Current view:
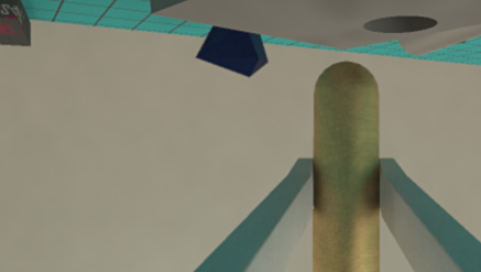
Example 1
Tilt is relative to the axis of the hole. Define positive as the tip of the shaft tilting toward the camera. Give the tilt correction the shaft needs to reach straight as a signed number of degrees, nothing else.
5

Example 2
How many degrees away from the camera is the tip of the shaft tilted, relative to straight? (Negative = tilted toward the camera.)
5°

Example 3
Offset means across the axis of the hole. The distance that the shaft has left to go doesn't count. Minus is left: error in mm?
-16.0 mm

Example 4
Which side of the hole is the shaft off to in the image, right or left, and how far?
Left, 16.0 mm

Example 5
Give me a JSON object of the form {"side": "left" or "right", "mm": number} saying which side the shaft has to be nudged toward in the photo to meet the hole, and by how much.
{"side": "right", "mm": 16.0}

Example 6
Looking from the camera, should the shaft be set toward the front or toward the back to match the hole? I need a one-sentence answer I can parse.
It should be set toward the front.

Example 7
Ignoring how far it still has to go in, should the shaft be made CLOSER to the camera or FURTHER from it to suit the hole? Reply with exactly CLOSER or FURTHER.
CLOSER

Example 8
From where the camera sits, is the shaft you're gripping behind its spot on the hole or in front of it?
Behind
